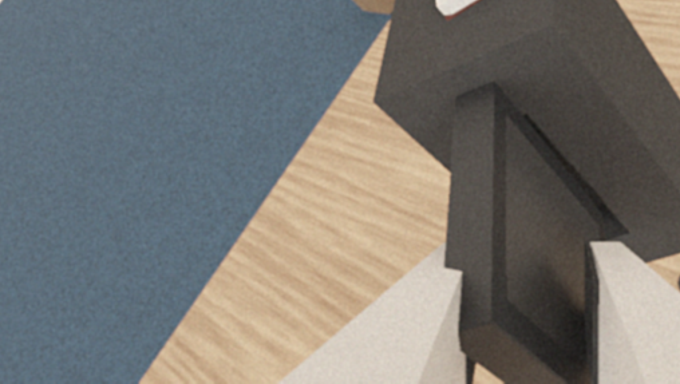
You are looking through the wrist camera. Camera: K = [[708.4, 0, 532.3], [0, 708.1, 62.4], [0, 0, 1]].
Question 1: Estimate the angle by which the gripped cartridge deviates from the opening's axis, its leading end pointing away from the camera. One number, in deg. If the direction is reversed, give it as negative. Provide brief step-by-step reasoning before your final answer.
If it were straight, the gripped cartridge would be seen about 52° from end-on
It's seen about 50° from end-on
Its tail end leans 52 - 50 = 2° toward the camera, so its leading end points away from the camera
Answer: 2
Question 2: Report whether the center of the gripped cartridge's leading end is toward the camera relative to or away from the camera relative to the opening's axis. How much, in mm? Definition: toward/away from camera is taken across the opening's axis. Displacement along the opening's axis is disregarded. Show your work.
Leading end at [535, 159], opening at [564, 189]
Gap along the axis ≈ 0.6 mm
Pushed straight in, it lands at [535, 157]
Its miss has a component of 32.5 px toward the camera
Scale that way ≈ 3.07 px/mm
Offset = 32.5 / 3.07 = 10.6 mm
Answer: toward, 10.6 mm
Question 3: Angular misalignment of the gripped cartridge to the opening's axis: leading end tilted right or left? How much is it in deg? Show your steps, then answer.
Leading end at [535, 159]
30 mm back along its center line: [542, 303]
If it were straight, that would be at [536, 306]
The difference has a component of 5.8 px right
At about 6.17 px/mm, that's 5.8 / 6.17 = 0.9 mm
Its tail end leans asin(0.9 / 30) = 2° that way, so its leading end points left
Answer: left, 2°
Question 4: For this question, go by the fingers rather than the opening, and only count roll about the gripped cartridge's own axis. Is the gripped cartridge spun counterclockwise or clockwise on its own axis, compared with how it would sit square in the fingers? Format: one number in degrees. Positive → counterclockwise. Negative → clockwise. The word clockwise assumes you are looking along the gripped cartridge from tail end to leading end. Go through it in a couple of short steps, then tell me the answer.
Across its leading end, its midline runs from [518, 166] to [553, 153]
Square in the fingers, that would run from [515, 160] to [556, 159]
So it's rolled about 28° counterclockwise
Answer: 28
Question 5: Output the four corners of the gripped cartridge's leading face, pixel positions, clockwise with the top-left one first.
[455, 95], [494, 79], [602, 213], [569, 224]
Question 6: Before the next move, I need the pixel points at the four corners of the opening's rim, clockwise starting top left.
[486, 133], [525, 118], [631, 236], [596, 246]
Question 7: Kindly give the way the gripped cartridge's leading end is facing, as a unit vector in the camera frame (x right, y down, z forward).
[-0.03, -0.67, 0.74]
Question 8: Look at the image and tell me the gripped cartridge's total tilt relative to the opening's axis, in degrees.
3°
